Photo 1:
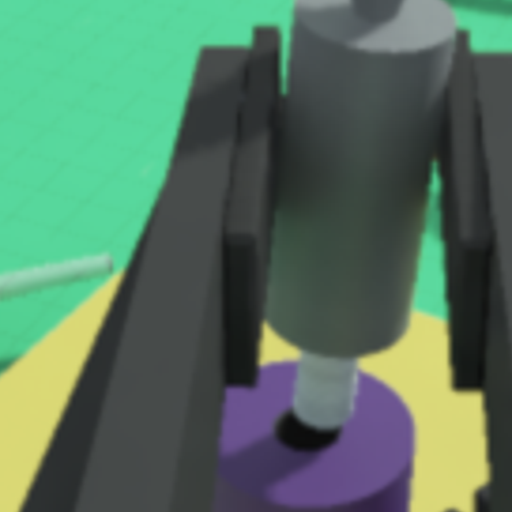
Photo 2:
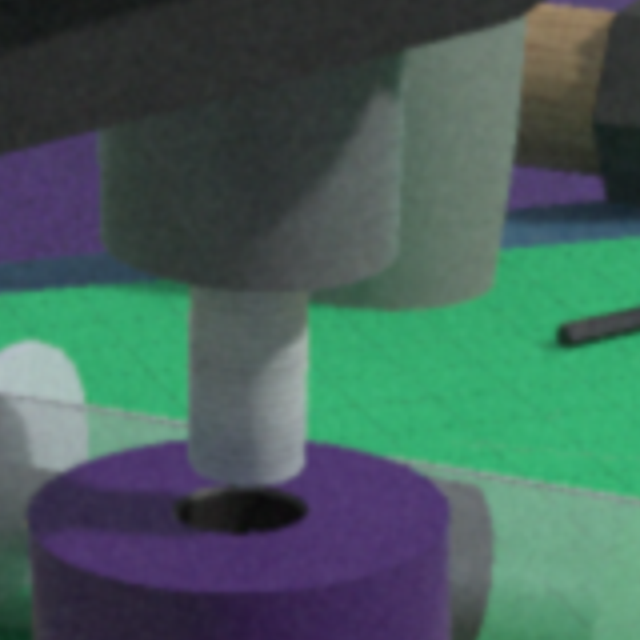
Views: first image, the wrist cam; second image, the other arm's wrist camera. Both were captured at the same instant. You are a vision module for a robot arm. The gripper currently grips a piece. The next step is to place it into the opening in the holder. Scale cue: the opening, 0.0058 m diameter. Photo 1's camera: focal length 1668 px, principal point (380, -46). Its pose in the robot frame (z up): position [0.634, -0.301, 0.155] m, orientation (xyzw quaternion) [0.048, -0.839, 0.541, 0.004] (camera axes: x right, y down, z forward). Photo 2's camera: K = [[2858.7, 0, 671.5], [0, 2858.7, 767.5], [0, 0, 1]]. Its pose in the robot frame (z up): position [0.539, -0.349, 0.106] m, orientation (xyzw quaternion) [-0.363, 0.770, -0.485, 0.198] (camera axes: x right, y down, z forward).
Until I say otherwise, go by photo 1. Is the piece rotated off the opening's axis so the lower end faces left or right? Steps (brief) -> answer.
Lower end at (322, 408)
30 mm back along its center line: (362, 111)
If it were straight, that would be at (339, 109)
The difference has a component of 22.6 px right
At about 12.52 px/mm, that's 22.6 / 12.52 = 1.8 mm
Its back end leans asin(1.8 / 30) = 3° that way, so its lower end points left
=> left

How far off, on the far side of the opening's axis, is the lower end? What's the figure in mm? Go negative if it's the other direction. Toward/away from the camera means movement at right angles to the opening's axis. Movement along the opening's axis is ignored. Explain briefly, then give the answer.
Photo 1: lower end at (322, 408), opening at (307, 428)
Photo 2: lower end at (246, 463), opening at (240, 509)
Let g be the gap along the axis, d the offset away from photo 1's camera, and s the offset to the right in photo 1
s ≈ 1.3 mm
In photo 1 it looks 1.7 mm out along the axis: 0.76 g + 0.65 d = 1.7
In photo 2 it looks 0.3 mm across the axis (right is positive): 0.79 d + 0.61 s = 0.3
Solving: g = 2.8 mm, d = -0.6 mm
=> -0.6

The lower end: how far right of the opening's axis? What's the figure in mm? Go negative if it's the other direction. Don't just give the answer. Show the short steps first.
Lower end at (322, 408), opening at (307, 428)
Gap along the axis ≈ 2.8 mm
Pushed straight in, it lands at (321, 433)
Its miss has a component of 14.4 px right
Scale that way ≈ 11.35 px/mm
Offset = 14.4 / 11.35 = 1.3 mm
=> 1.3

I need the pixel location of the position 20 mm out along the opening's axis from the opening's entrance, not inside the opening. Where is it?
(317, 238)

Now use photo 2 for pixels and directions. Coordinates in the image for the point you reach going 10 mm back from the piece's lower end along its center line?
(250, 251)

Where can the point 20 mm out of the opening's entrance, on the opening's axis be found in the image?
(230, 74)

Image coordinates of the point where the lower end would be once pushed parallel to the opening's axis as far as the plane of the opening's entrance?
(247, 520)

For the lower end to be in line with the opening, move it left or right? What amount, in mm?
left, 0.3 mm
